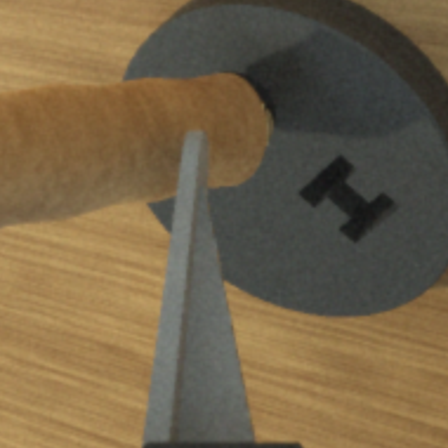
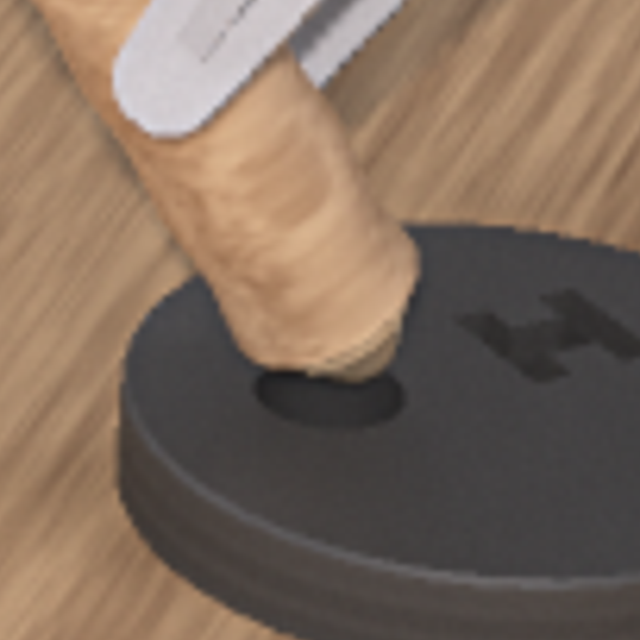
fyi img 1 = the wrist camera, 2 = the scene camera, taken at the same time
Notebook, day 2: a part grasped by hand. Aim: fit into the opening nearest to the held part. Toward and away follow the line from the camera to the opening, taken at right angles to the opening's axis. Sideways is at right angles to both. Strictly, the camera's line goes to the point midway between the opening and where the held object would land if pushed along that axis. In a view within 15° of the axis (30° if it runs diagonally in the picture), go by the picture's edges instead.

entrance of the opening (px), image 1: (240, 105)
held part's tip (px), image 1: (259, 124)
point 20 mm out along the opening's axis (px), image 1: (181, 178)
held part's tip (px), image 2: (363, 357)
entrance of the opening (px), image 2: (330, 392)
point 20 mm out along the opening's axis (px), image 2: (347, 194)
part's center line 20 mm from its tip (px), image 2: (268, 199)
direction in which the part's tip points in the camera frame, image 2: [0.44, 0.70, 0.56]
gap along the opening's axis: 2 mm
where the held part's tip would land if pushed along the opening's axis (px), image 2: (362, 374)
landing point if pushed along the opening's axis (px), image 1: (264, 118)

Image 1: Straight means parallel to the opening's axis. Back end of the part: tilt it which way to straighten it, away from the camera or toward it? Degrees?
Away from the camera, 11°

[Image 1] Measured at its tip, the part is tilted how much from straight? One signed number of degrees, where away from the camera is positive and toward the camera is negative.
+11°

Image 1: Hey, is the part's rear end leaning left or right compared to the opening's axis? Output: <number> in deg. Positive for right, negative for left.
-30

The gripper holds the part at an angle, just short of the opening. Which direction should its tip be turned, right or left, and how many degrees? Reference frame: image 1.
Left, 30 degrees

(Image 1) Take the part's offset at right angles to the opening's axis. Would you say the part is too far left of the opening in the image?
No

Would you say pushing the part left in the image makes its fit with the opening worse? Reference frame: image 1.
No
